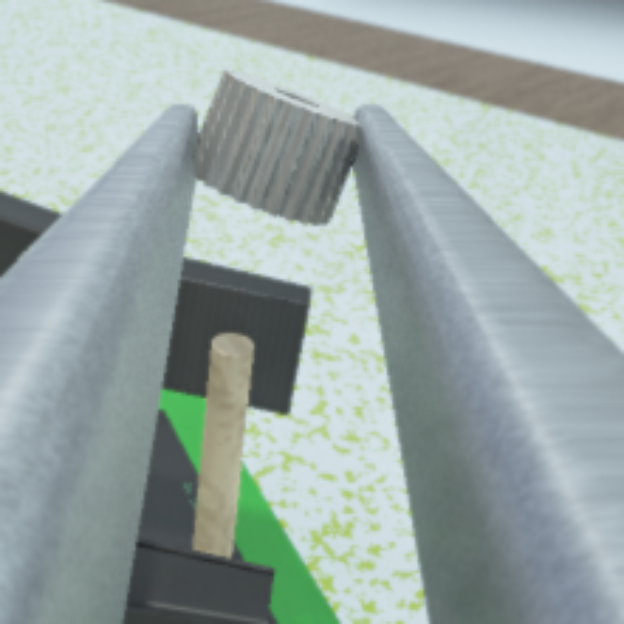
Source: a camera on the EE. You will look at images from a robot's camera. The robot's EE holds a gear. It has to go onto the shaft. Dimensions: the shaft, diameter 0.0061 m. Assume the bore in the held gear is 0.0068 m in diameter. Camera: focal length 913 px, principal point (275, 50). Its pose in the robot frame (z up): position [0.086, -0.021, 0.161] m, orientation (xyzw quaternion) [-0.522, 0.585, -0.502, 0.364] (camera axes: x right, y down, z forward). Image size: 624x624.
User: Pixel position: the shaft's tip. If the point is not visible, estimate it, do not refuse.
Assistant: (232, 344)
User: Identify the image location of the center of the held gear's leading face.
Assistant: (258, 193)
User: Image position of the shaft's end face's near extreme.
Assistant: (231, 356)
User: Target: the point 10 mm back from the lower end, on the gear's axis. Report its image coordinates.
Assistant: (284, 126)
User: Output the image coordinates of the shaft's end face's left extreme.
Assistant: (211, 342)
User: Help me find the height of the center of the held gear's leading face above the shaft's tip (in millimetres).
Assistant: 23.2 mm
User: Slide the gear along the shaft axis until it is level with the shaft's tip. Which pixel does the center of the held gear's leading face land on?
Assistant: (243, 342)
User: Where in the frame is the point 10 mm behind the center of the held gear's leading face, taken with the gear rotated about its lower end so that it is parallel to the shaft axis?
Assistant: (265, 125)
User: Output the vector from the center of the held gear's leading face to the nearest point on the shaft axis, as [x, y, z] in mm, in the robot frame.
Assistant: [-0.7, 1.7, 0.0]
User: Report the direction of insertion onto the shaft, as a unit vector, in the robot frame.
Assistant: [0.00, 0.00, -1.00]
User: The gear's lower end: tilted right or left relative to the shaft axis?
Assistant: Left
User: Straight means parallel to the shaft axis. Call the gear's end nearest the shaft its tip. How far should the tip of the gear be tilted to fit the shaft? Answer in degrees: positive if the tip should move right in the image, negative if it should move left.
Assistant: +15.4°
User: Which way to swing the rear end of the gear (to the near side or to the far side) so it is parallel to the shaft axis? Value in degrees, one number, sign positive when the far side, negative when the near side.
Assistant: -10.3
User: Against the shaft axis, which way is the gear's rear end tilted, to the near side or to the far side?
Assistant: Far side
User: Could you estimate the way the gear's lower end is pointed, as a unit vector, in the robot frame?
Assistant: [-0.11, 0.30, -0.95]
